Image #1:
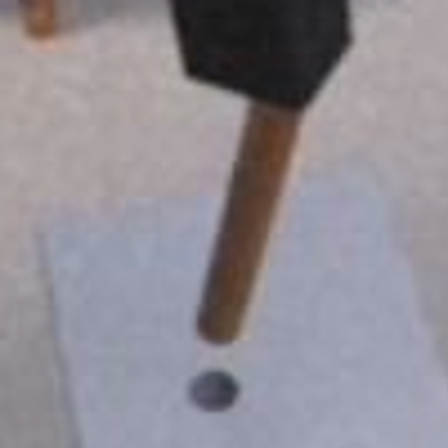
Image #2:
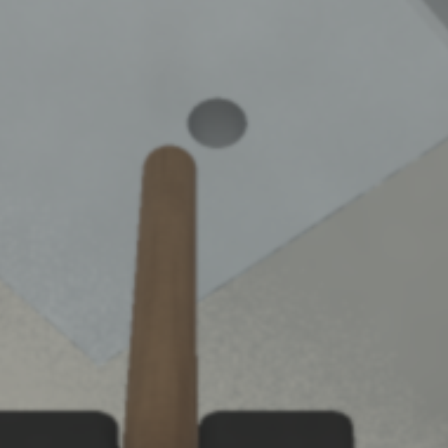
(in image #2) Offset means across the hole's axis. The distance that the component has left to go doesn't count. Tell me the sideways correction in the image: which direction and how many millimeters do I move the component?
Right, 3.7 mm

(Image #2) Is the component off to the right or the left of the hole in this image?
The left

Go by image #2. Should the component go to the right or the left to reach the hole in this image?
The right

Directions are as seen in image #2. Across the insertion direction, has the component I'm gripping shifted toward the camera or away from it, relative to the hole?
It has shifted away from the camera.

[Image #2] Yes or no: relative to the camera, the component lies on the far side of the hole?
Yes

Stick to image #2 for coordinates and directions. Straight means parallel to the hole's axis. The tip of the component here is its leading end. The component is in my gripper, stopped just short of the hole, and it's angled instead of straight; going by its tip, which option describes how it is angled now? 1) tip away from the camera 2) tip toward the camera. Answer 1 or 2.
1
